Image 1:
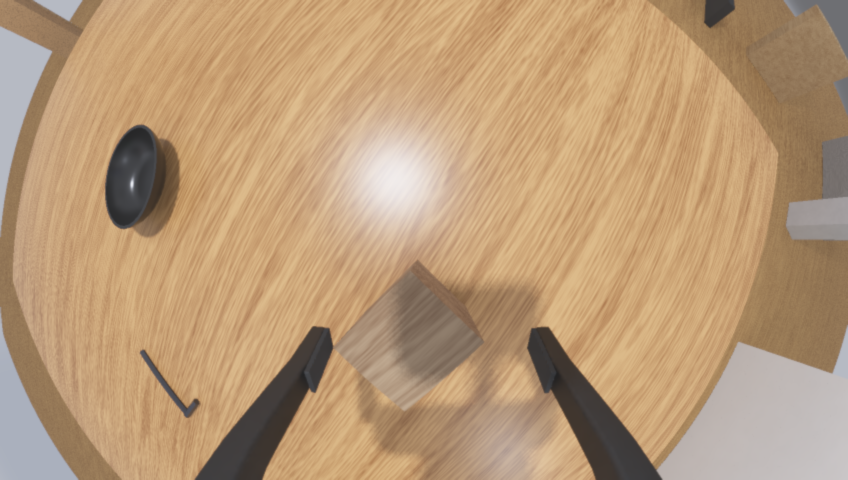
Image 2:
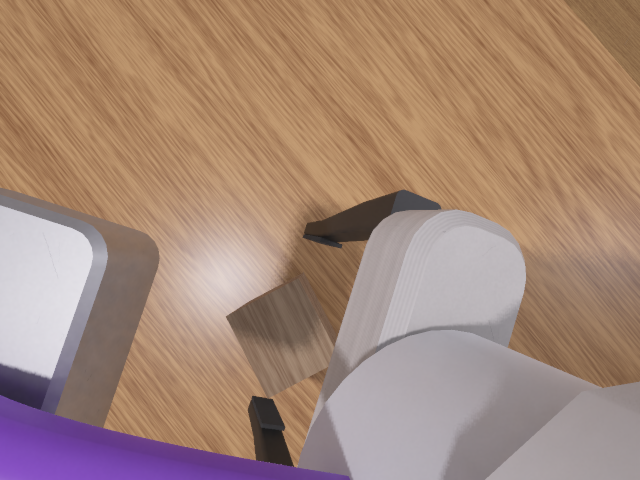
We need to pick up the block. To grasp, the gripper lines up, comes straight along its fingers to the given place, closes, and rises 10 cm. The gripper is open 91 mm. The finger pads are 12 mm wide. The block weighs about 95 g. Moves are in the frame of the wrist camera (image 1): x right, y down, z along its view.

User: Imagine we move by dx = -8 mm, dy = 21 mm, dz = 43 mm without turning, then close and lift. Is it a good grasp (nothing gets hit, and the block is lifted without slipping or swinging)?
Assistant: No.

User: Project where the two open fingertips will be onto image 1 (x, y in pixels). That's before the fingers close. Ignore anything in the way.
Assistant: (341, 347) and (490, 349)

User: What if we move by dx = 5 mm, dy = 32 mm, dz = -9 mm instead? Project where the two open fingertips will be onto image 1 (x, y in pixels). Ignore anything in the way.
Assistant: (343, 407) and (538, 405)

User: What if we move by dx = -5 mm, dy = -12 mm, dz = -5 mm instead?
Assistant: (317, 313) and (524, 315)

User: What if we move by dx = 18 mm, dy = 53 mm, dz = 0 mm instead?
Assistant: (375, 433) and (549, 426)
